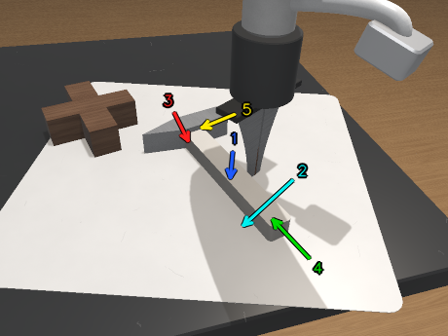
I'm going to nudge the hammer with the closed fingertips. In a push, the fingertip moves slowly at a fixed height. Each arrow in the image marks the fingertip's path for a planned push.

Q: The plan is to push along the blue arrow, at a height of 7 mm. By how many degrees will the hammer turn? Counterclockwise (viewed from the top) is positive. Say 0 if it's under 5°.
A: -13
